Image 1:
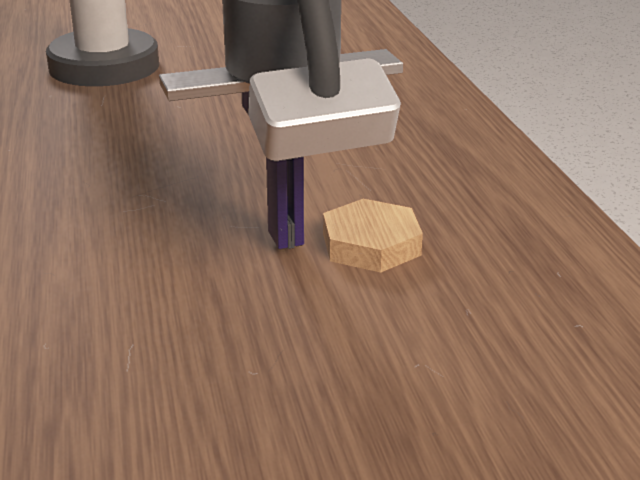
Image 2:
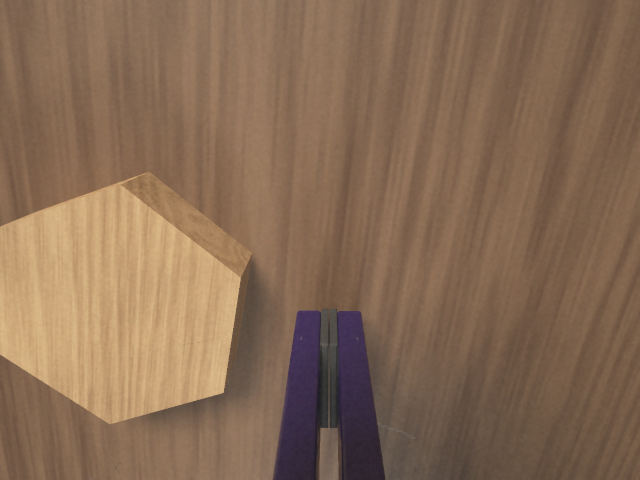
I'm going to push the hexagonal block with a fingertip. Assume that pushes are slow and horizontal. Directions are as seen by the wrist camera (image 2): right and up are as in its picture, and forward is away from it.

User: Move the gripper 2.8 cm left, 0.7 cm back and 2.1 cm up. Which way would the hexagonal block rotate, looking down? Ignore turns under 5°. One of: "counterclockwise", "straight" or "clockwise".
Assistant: counterclockwise
